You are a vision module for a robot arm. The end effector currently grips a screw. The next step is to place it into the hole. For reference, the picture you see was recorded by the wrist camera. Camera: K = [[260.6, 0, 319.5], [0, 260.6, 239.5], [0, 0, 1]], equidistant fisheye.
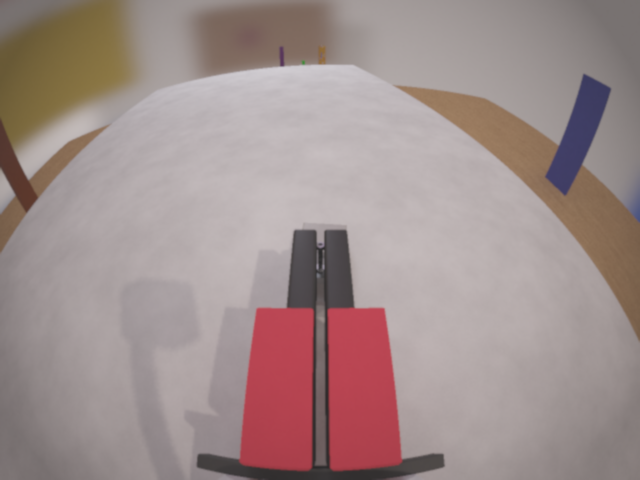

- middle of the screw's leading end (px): (320, 270)
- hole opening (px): (320, 271)
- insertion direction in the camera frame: [0.00, 0.69, 0.72]
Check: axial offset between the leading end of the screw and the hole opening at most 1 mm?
yes
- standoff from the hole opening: 0.2 mm
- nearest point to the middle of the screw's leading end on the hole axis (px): (320, 271)
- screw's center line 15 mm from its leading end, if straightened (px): (320, 253)
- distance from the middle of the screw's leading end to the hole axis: 0.5 mm
